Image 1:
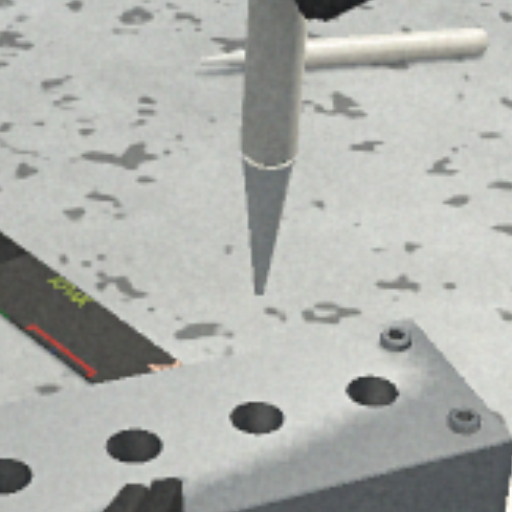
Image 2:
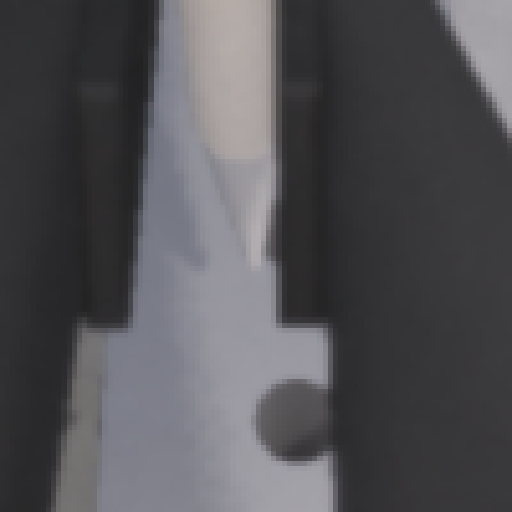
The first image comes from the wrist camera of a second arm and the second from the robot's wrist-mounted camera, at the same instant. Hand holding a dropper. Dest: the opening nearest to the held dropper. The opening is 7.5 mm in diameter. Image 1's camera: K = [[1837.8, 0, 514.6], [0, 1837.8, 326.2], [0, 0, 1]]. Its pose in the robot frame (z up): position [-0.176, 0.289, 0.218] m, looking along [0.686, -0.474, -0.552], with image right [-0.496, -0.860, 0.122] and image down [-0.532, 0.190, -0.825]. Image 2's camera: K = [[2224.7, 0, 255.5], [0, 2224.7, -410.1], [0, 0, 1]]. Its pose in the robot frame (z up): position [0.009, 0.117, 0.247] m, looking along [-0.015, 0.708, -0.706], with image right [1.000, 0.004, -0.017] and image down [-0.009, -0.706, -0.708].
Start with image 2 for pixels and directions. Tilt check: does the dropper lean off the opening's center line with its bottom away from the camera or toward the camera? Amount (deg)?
0°
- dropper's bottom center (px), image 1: (259, 292)
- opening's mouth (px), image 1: (257, 417)
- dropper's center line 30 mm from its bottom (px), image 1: (273, 86)
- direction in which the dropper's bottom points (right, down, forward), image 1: [-0.14, 0.81, 0.57]
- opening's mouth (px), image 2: (297, 420)
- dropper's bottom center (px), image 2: (253, 261)
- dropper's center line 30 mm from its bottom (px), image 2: (233, 45)
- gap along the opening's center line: 23.3 mm
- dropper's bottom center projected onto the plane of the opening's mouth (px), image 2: (258, 395)
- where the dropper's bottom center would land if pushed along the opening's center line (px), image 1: (251, 435)
